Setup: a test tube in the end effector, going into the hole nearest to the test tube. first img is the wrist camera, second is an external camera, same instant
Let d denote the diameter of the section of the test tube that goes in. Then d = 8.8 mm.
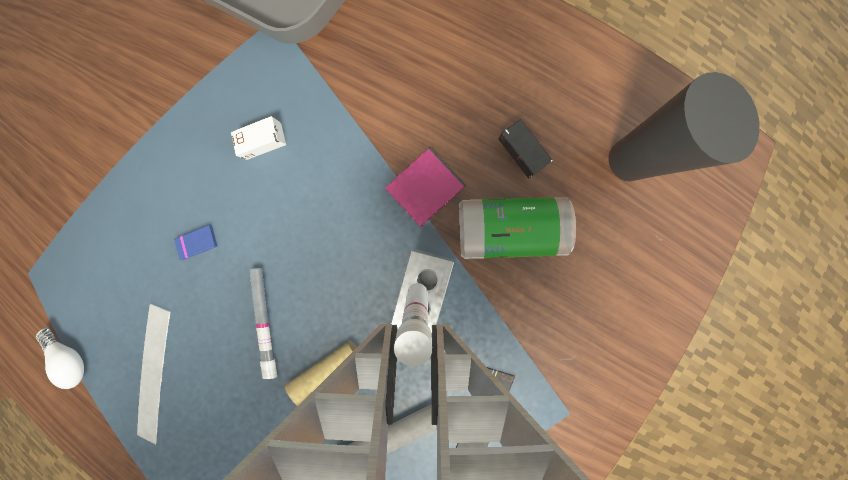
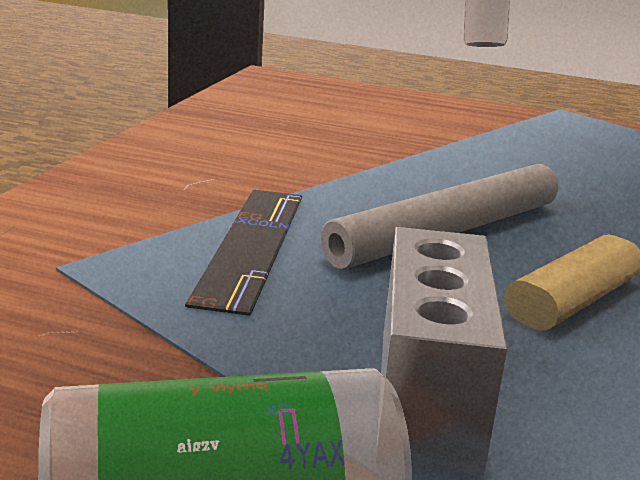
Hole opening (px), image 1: (427, 280)
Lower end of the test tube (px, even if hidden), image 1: (417, 292)
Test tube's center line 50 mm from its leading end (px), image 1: (415, 323)
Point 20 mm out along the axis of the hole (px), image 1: (424, 283)
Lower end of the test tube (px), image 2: (485, 44)
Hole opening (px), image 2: (443, 309)
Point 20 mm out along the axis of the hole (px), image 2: (454, 230)
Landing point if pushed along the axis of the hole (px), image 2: (446, 310)
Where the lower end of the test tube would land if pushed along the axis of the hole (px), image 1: (425, 280)
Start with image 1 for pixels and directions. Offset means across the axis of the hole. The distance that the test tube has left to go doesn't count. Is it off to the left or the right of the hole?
left
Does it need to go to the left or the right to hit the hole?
right
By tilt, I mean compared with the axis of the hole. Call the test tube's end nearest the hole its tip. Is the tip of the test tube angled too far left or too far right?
Too far left
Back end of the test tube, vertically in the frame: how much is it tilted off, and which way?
5°, down
